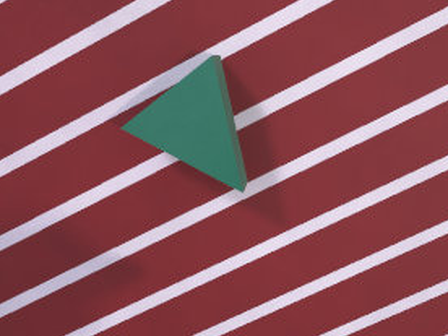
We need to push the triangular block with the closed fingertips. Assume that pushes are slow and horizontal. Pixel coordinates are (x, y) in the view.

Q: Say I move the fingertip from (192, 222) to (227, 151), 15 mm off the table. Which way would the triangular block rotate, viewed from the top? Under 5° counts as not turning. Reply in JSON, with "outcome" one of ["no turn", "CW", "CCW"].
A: {"outcome": "CCW"}
